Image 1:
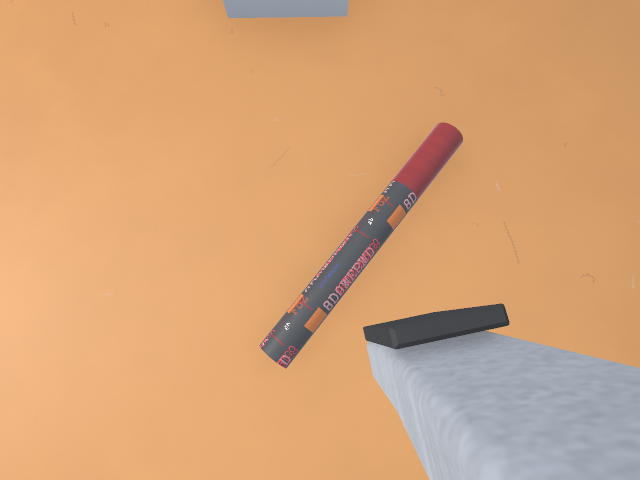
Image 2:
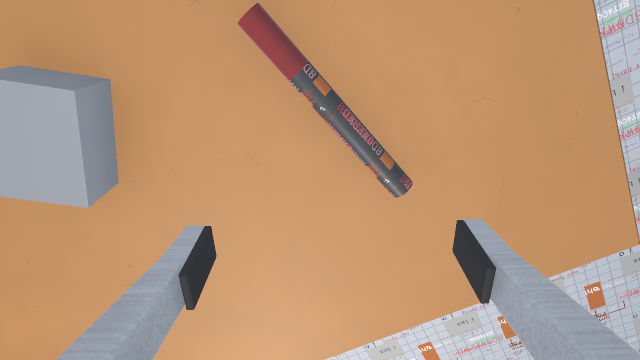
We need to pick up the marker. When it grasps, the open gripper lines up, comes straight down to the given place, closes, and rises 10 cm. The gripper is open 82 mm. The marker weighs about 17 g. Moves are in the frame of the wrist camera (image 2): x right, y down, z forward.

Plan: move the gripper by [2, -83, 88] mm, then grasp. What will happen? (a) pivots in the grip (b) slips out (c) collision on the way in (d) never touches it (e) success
e

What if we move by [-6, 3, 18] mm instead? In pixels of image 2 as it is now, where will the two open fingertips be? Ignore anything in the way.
[211, 240] and [420, 235]

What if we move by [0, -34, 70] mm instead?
[251, 155] and [406, 151]

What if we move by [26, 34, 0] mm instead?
[290, 339] and [530, 334]

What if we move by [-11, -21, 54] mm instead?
[223, 180] and [390, 176]
